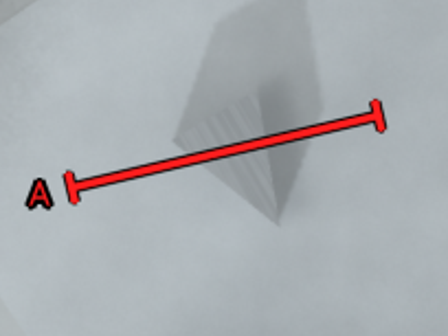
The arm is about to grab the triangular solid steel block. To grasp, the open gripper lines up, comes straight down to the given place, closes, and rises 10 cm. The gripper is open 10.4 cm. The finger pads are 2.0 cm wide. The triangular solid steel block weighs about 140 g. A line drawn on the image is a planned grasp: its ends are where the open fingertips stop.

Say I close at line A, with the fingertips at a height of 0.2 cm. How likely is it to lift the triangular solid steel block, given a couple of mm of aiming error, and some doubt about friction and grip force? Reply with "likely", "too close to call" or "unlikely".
likely
